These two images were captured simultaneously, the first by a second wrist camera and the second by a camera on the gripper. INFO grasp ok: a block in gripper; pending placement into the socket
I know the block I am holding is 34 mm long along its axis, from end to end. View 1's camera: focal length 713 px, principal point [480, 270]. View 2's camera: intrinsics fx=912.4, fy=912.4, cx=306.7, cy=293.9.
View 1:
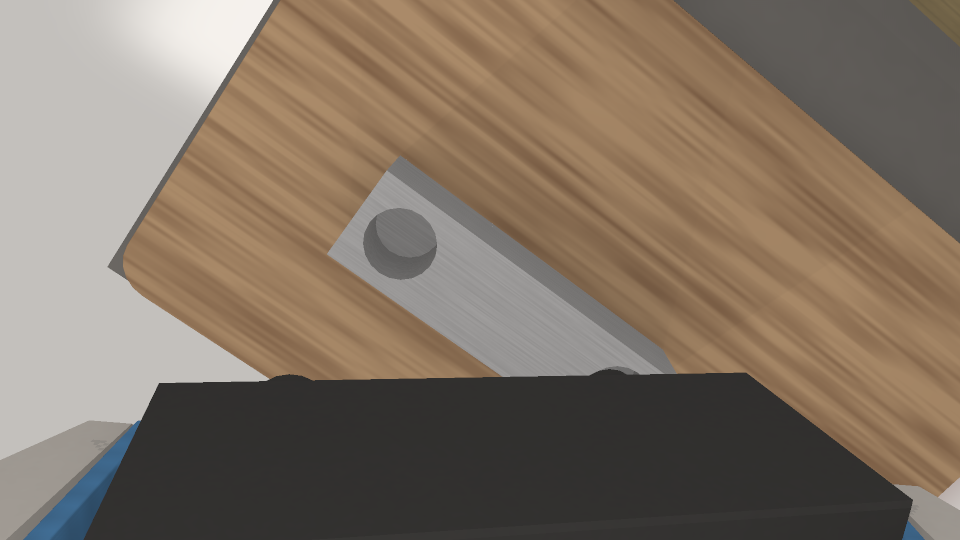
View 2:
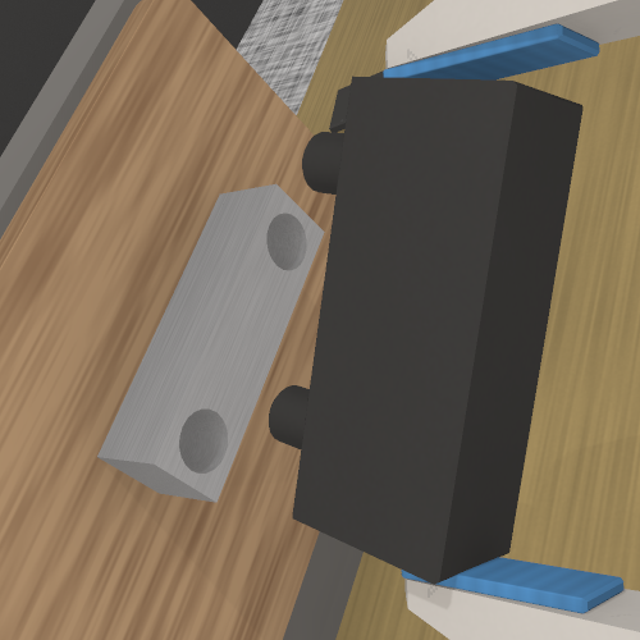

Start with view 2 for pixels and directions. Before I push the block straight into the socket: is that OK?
No. Tilt the block's tail end 13° up in the image, pivoting on its leading end. Turn it 32° clockwise, as seen from its tail end. Shift the block 6.7 mm down in the image and 4.0 mm away from the camera. Then slide it straight in.
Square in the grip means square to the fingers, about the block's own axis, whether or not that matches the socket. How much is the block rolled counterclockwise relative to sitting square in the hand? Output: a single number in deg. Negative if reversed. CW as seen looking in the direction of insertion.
0
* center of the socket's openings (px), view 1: [510, 323]
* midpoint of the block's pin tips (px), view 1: [453, 403]
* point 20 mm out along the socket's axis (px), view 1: [515, 391]
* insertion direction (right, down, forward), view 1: [0.01, -0.29, 0.96]
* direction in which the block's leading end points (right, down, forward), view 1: [-0.21, -0.29, 0.93]
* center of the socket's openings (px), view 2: [247, 336]
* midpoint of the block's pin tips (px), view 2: [302, 289]
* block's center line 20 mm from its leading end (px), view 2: [416, 316]
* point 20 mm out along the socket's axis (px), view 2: [344, 333]
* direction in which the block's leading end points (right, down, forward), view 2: [-0.73, -0.18, 0.66]
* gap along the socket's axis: 15.9 mm
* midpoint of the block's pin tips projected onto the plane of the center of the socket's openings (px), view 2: [227, 294]
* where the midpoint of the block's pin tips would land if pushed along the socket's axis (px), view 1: [459, 348]
